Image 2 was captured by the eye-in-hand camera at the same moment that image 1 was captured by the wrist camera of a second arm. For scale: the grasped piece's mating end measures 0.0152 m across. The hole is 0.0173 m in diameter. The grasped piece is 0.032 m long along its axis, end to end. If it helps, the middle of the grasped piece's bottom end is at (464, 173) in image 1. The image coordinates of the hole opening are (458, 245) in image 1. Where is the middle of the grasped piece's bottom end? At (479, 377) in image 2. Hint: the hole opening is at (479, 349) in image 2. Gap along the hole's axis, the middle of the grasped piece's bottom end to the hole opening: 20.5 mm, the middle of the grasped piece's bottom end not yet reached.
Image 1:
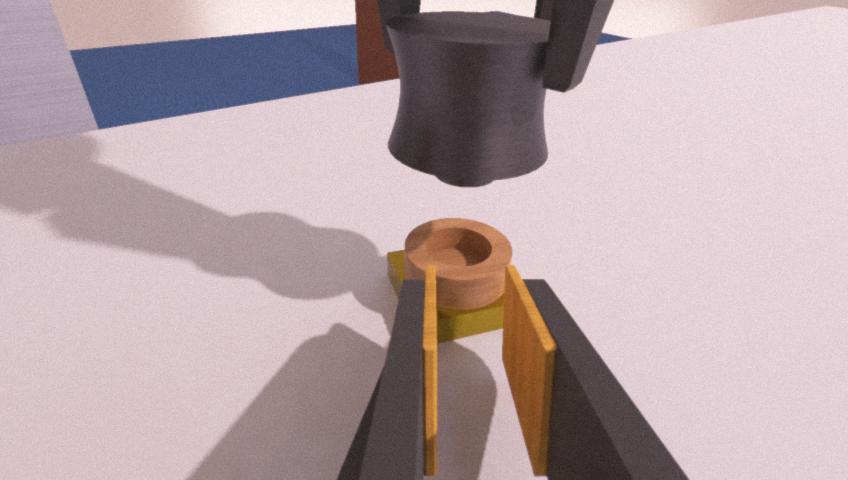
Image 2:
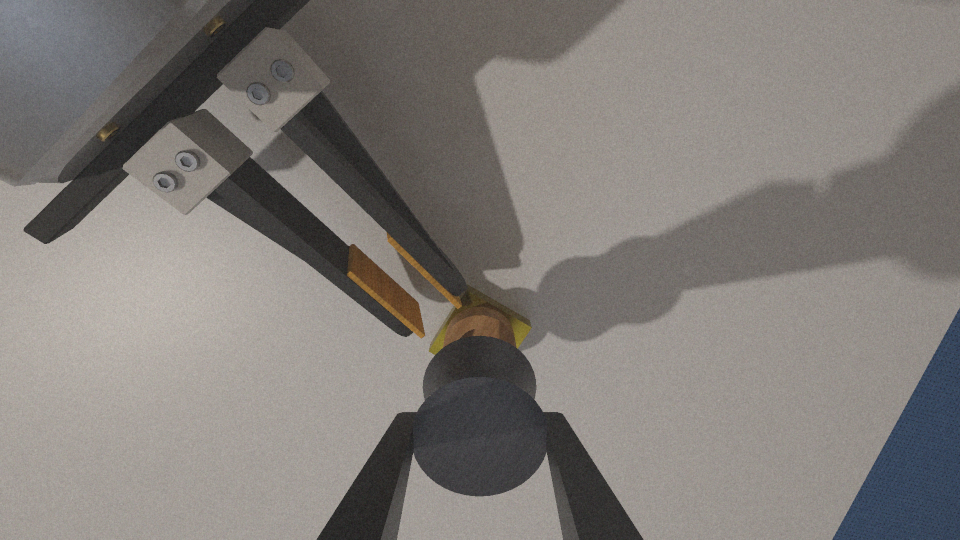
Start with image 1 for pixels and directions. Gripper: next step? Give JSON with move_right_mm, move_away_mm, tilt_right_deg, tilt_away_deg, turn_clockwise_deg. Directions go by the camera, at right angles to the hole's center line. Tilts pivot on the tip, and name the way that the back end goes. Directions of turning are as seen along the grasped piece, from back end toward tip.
{"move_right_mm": -0.1, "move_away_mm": -0.1, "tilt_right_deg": 0, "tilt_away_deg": 0, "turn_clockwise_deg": 0}

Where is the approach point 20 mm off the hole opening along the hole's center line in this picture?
(464, 175)

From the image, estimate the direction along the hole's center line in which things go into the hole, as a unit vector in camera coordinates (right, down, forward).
[-0.03, 0.83, 0.56]

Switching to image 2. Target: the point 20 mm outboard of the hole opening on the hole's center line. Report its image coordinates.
(479, 376)

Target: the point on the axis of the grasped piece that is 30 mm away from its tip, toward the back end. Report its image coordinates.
(479, 435)

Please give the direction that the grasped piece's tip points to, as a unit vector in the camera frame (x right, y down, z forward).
[0.00, -0.26, 0.97]

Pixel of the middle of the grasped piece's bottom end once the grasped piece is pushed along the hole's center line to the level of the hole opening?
(479, 350)

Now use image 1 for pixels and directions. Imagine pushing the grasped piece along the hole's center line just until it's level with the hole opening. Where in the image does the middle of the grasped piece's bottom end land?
(458, 245)

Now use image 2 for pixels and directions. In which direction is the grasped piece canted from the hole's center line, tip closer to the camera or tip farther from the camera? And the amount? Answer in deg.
0°

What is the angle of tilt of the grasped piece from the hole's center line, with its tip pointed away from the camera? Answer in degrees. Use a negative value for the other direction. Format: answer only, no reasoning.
0
